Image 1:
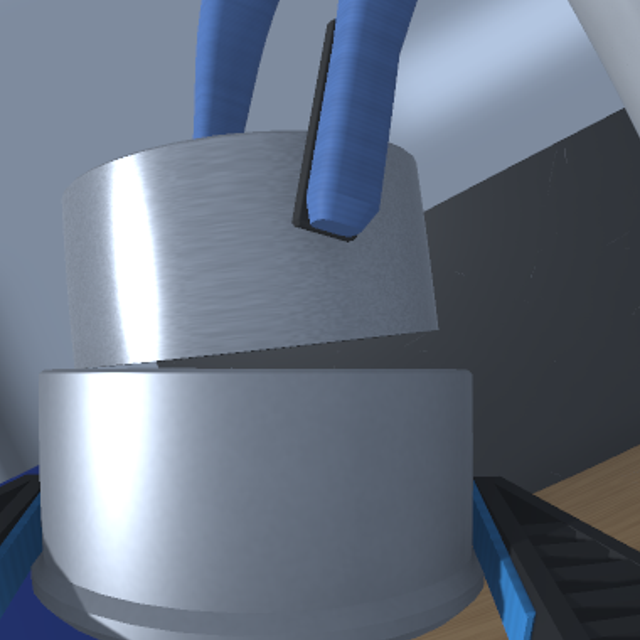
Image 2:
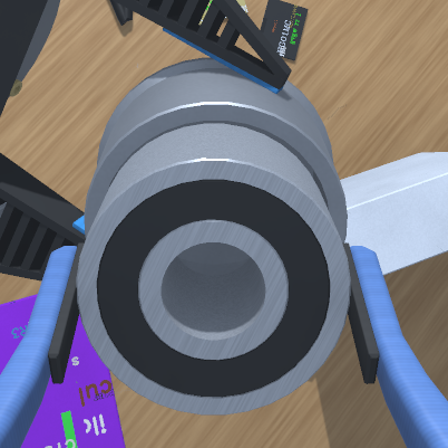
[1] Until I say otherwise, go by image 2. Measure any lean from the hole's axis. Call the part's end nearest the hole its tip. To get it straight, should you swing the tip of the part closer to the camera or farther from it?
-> closer
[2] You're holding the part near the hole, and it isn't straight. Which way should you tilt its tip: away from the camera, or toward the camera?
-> toward
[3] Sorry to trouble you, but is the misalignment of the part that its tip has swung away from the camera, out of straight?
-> Yes
